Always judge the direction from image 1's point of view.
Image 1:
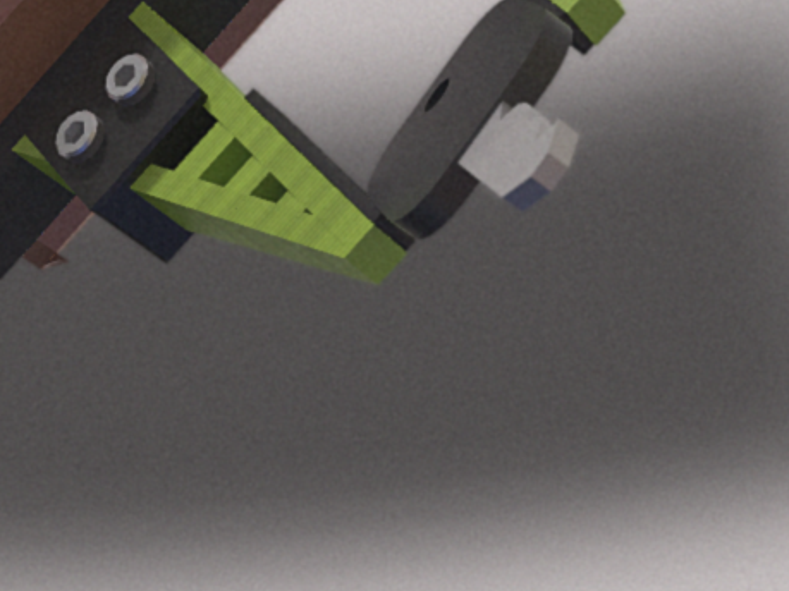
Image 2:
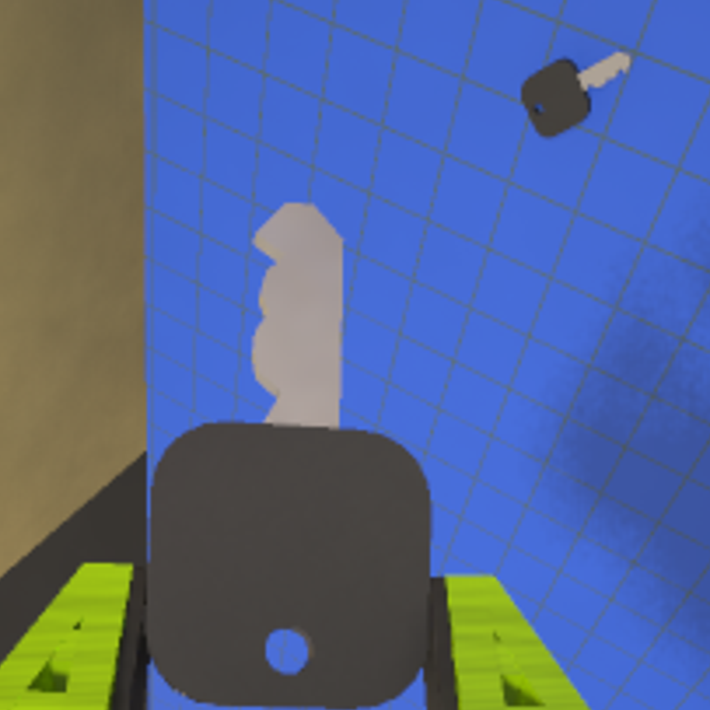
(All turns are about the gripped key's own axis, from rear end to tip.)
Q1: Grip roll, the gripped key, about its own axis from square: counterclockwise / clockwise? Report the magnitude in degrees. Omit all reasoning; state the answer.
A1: 7° counterclockwise
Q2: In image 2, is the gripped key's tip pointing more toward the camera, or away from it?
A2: Away
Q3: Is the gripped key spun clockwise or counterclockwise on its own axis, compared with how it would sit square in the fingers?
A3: Counterclockwise
